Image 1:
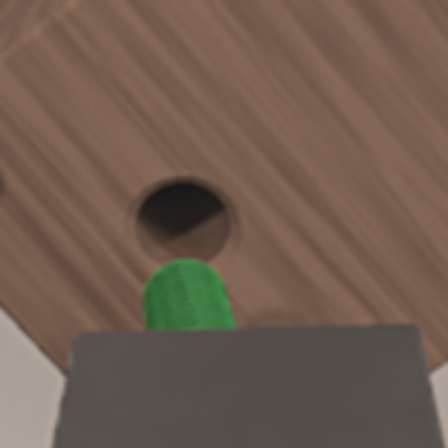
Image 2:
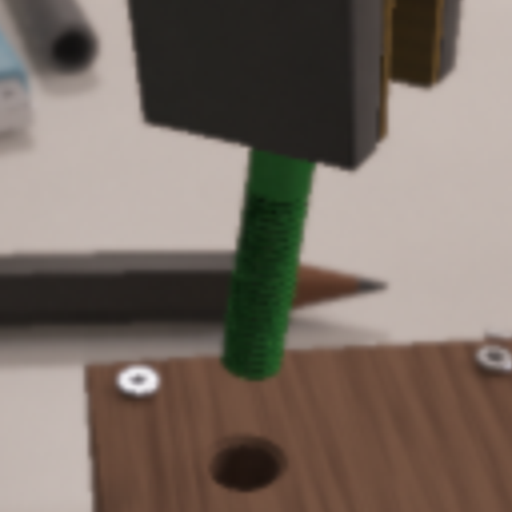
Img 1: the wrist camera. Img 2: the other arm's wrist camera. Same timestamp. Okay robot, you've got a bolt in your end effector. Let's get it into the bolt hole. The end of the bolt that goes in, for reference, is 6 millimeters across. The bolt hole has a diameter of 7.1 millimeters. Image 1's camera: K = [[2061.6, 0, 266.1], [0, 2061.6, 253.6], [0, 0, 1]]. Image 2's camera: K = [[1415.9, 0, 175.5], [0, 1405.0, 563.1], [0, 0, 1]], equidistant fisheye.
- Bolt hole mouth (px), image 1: (182, 230)
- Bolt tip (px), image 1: (184, 297)
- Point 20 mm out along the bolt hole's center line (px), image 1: (185, 357)
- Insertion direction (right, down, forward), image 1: [-0.04, -0.42, 0.91]
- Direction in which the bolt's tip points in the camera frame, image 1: [-0.13, -0.39, 0.91]
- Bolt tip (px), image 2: (250, 363)
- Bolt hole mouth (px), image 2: (244, 462)
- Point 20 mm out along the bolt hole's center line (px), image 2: (250, 297)
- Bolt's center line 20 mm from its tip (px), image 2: (278, 182)
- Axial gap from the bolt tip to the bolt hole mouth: 12.2 mm
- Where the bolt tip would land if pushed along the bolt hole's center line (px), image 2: (247, 459)
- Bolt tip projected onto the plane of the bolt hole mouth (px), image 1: (183, 224)
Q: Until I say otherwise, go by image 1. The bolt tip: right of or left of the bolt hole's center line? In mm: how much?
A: 0.0 mm
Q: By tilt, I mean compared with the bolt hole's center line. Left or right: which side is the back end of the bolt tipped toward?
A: Right
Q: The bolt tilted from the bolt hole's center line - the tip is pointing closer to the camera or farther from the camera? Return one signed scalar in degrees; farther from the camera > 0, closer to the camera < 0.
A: 2
